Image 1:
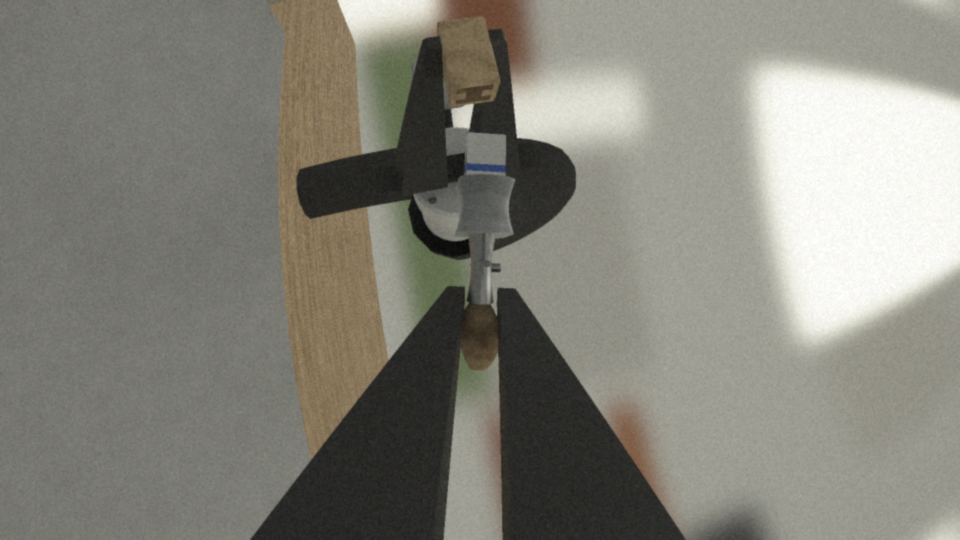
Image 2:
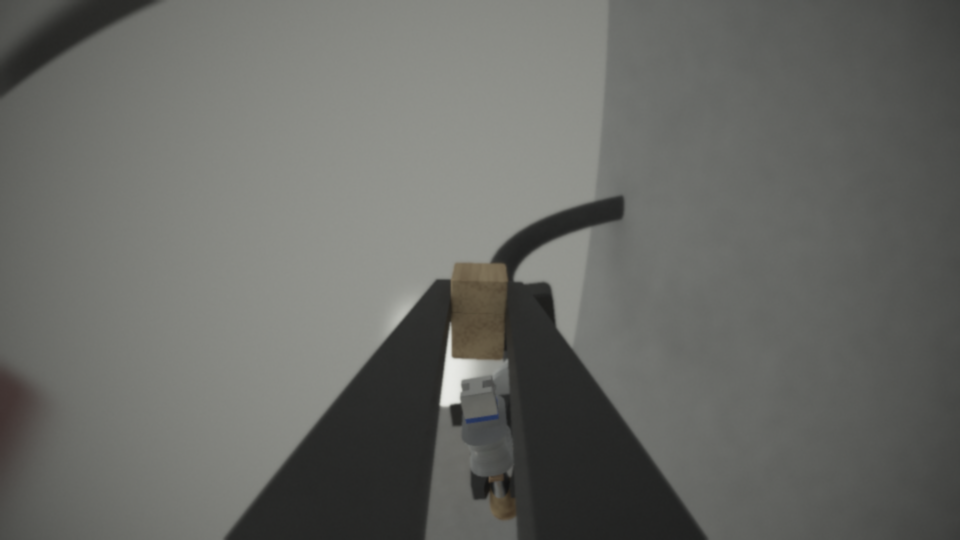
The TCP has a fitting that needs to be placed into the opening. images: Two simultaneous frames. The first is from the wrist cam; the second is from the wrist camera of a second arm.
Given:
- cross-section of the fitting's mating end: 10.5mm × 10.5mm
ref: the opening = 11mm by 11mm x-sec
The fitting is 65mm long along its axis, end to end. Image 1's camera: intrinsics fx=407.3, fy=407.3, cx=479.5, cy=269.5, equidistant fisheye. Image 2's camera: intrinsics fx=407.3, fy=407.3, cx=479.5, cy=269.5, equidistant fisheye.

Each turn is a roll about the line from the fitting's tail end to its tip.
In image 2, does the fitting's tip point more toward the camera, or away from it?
Toward
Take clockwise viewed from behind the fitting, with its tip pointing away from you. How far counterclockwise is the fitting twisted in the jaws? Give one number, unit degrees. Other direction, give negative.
-6
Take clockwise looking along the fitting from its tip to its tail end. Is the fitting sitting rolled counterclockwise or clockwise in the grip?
Counterclockwise
